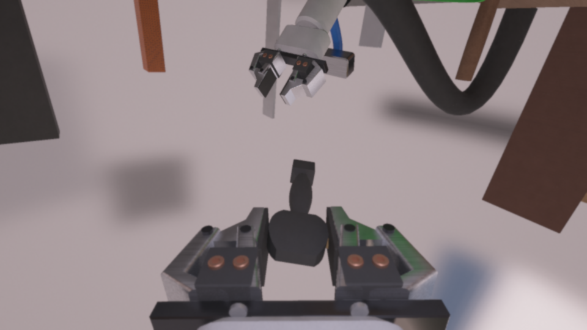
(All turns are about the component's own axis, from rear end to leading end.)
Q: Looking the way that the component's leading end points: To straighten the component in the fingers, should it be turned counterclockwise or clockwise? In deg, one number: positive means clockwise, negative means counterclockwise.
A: -9
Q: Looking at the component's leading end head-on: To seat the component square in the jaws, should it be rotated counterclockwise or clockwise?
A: Clockwise
